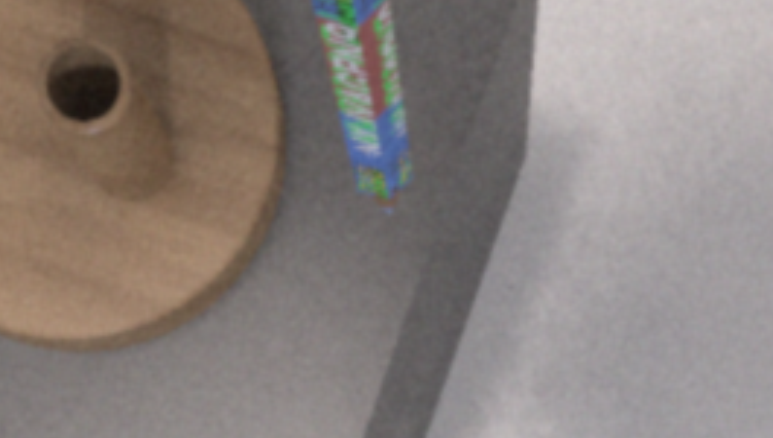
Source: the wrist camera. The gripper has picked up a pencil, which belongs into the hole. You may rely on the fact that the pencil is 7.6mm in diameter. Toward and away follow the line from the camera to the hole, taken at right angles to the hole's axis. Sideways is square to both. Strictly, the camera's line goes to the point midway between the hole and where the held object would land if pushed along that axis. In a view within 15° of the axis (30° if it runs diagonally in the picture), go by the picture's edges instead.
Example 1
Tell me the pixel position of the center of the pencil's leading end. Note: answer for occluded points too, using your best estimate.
[389, 209]
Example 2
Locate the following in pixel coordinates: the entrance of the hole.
[83, 84]
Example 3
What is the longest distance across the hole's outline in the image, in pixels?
77 px
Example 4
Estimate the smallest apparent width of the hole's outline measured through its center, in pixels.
75 px
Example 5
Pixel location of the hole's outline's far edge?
[67, 48]
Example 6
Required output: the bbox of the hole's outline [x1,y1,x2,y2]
[45, 45, 121, 122]
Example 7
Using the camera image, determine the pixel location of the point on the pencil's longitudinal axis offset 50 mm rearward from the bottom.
[358, 44]
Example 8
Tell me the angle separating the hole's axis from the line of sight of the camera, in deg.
25.0 degrees
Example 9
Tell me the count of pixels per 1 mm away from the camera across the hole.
7.9
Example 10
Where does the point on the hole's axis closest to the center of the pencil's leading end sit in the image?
[80, 79]
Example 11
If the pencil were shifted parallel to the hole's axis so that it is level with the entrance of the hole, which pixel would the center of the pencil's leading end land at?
[389, 213]
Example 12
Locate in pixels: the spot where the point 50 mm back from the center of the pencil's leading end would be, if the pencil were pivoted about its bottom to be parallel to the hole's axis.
[358, 44]
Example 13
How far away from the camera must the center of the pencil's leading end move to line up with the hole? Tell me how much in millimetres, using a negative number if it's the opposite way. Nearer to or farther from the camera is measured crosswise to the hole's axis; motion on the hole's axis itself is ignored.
30.9
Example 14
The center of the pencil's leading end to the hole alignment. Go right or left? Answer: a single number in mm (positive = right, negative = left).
-29.4
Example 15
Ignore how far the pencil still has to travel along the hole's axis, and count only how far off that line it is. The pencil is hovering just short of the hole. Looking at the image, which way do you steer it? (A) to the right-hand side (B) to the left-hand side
B
